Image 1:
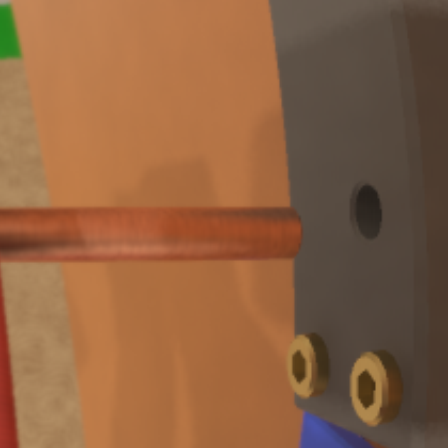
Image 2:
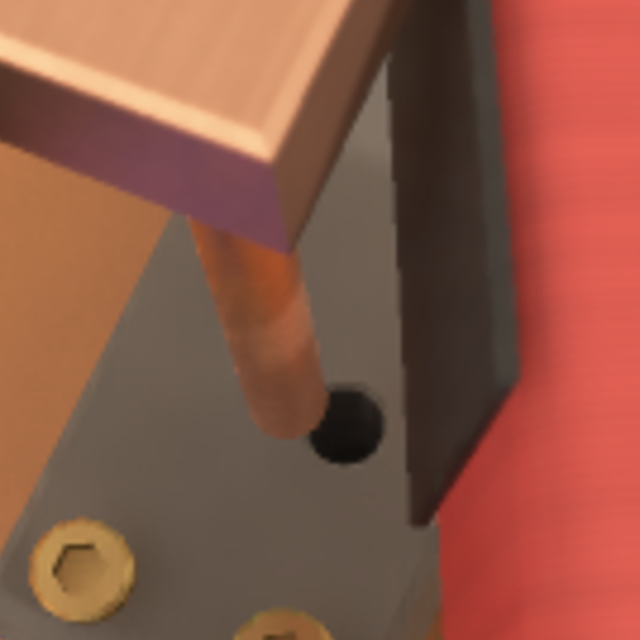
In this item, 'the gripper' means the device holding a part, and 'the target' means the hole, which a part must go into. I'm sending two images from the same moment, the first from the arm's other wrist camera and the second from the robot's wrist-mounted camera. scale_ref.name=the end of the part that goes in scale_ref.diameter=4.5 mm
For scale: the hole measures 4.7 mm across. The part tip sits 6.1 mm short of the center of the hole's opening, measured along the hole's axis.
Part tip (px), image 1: (293, 232)
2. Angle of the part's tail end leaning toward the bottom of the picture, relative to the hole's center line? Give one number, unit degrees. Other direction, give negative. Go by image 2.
-4
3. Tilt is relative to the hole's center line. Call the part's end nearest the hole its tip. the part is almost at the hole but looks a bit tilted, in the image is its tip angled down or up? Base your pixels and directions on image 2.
its tip is angled down.
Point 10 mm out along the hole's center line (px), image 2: (336, 382)
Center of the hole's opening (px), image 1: (365, 212)
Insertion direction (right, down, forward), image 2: [0.16, 0.45, 0.88]
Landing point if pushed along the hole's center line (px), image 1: (350, 228)
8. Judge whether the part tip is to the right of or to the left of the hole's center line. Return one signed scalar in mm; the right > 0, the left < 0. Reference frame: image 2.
-3.0
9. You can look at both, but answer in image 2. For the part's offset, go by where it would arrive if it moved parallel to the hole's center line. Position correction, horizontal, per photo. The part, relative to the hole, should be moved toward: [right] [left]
Right
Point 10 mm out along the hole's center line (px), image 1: (266, 219)
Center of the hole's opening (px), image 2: (345, 425)
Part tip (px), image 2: (287, 403)
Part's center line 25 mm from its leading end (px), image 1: (15, 235)
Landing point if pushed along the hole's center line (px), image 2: (295, 428)
